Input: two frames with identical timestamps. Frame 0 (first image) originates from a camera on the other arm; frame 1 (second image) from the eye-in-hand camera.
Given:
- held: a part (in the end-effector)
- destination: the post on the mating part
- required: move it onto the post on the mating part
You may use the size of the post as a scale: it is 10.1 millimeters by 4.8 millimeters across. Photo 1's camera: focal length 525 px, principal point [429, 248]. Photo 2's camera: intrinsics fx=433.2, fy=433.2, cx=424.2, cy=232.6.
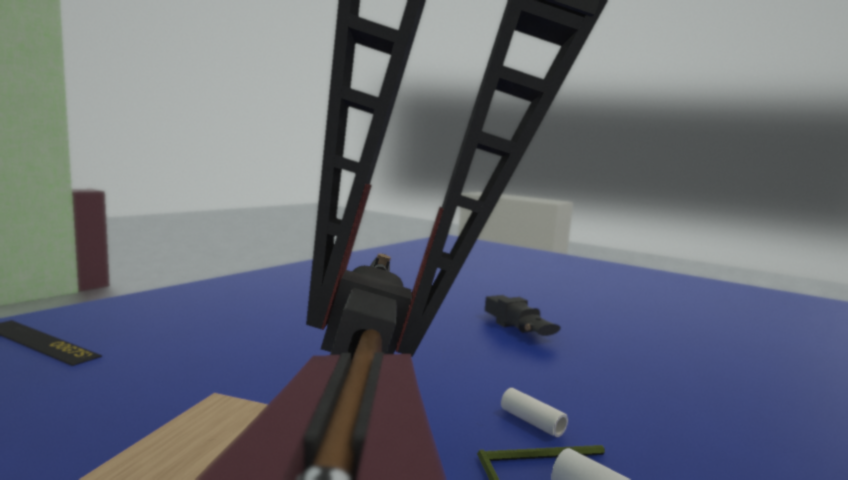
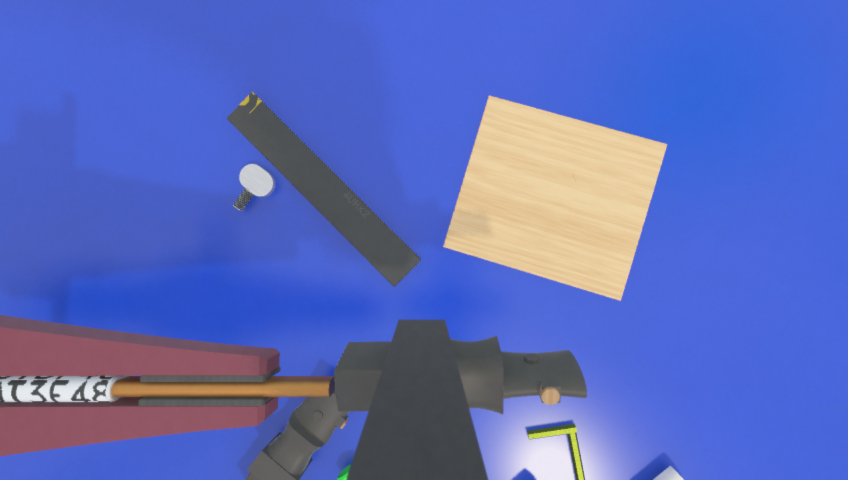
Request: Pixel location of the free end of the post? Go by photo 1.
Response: [371, 349]
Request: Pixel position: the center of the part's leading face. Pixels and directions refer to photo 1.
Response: [359, 349]
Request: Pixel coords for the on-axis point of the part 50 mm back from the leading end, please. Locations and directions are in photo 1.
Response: [372, 295]
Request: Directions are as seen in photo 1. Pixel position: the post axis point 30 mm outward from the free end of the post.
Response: [380, 318]
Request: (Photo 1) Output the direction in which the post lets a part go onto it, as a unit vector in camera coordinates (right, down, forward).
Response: [0.02, 0.12, -0.99]
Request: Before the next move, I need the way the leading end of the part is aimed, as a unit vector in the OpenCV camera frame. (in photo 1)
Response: [0.04, 0.18, -0.98]
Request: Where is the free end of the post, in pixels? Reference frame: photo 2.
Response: [332, 386]
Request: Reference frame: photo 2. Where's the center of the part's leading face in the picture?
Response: [343, 374]
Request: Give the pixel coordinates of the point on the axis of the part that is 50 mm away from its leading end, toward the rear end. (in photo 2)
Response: [508, 373]
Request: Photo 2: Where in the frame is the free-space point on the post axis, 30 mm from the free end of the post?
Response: [431, 386]
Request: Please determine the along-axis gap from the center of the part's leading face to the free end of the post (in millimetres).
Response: 3.0 mm
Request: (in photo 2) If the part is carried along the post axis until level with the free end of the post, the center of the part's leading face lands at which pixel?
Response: [333, 374]
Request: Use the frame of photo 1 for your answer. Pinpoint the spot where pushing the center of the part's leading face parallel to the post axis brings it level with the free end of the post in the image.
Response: [358, 353]
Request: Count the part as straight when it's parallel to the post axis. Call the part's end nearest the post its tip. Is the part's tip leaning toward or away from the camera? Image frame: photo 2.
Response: It's leaning away from the camera.
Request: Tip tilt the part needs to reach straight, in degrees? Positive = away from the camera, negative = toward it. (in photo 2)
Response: -4°
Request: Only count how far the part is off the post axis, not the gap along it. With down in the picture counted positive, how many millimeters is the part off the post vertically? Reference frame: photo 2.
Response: -3.3 mm
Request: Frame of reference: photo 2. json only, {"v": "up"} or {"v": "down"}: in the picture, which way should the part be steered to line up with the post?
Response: {"v": "down"}
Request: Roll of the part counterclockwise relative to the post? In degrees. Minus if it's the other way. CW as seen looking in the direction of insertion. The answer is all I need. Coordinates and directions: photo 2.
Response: 18
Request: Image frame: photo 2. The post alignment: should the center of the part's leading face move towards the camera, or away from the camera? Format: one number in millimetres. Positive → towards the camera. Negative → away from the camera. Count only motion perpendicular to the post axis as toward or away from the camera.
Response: 0.2
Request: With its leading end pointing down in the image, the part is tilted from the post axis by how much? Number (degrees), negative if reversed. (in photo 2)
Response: 0
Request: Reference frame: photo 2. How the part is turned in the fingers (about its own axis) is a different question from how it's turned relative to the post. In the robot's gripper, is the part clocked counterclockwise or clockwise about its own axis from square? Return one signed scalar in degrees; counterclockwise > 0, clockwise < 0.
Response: 0
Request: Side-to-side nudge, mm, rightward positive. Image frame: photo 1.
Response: 2.7 mm
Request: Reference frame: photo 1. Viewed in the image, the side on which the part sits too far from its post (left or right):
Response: Left
